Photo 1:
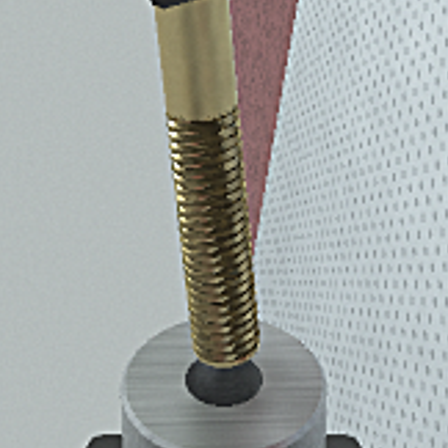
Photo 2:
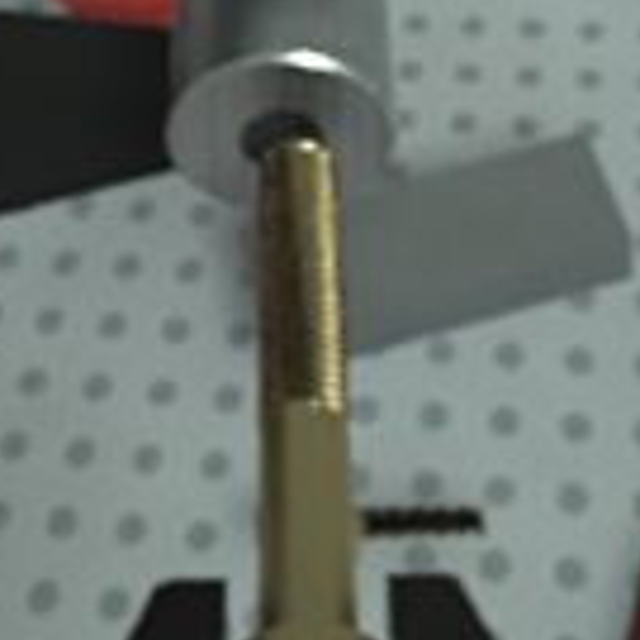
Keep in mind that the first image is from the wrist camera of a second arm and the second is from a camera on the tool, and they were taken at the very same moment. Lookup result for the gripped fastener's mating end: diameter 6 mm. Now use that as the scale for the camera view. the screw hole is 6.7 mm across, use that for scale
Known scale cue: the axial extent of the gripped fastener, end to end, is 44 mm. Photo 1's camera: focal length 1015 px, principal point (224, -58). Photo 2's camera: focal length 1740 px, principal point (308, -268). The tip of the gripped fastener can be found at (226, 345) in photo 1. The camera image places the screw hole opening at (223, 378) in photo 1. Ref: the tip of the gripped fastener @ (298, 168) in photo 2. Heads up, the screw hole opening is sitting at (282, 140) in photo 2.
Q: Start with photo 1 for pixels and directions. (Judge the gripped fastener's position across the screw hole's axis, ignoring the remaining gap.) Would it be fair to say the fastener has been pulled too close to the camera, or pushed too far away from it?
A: pushed
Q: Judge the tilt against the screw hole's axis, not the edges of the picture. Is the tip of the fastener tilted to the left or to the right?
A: The tip is tilted to the right.
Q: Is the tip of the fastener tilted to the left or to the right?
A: The tip is tilted to the right.
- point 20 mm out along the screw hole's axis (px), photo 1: (223, 171)
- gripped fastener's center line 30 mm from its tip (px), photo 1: (193, 23)
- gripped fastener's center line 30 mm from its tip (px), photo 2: (305, 528)
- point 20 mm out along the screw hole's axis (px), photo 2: (284, 371)
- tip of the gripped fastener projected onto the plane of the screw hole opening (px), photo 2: (297, 143)
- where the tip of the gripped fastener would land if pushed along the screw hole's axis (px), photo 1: (226, 369)
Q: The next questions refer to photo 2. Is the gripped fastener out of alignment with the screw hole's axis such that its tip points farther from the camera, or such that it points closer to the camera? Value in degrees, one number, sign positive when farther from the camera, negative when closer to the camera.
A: +5
